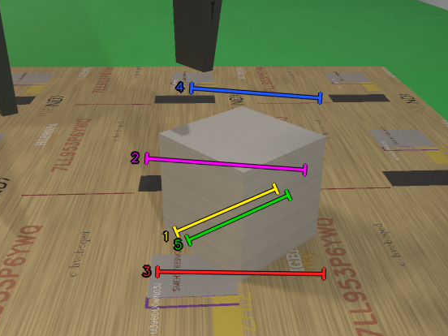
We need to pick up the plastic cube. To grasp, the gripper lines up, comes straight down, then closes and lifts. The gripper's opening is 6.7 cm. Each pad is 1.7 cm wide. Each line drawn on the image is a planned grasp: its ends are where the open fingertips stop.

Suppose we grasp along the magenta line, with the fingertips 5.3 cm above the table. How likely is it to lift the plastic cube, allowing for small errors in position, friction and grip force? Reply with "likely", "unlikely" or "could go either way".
unlikely
